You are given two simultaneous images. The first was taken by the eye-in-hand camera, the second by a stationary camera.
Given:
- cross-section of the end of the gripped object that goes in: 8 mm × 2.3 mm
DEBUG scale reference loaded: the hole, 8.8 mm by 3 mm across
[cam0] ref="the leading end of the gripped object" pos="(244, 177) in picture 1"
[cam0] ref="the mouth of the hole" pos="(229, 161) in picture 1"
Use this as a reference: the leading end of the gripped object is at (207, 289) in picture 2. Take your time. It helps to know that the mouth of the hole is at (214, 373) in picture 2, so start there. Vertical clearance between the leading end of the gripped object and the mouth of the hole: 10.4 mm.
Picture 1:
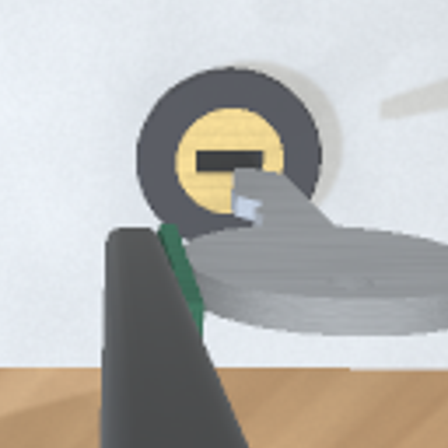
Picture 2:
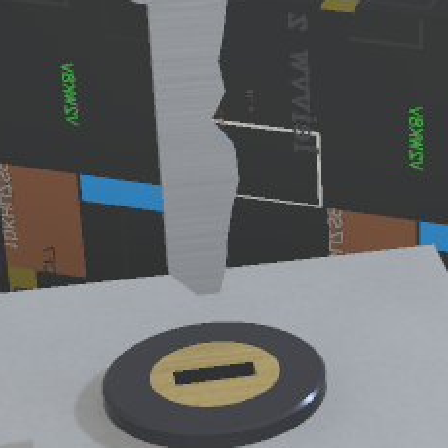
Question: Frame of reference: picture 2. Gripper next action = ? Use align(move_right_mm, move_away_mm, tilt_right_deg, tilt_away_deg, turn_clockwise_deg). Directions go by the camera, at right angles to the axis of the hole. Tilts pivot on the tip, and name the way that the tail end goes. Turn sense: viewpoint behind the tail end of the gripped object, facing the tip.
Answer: align(0.2, -0.1, 0, 0, 0)
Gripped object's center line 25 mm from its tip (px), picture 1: (284, 223)
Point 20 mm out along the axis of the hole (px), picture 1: (257, 192)
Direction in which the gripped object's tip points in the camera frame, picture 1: [0.01, -0.20, 0.98]
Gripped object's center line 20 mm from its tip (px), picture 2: (195, 118)
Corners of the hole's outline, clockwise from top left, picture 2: (172, 371), (253, 361), (257, 375), (175, 385)
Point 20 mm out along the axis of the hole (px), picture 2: (203, 209)
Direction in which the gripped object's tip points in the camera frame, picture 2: [-0.02, 0.90, 0.43]
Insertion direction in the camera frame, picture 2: [-0.02, 0.90, 0.43]
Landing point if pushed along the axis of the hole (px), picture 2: (213, 373)
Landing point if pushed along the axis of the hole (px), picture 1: (231, 161)
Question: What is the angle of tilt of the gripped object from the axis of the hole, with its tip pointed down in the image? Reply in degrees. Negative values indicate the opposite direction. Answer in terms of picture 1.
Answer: 0
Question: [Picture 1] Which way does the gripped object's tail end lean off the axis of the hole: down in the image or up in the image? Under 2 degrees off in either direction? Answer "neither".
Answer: neither
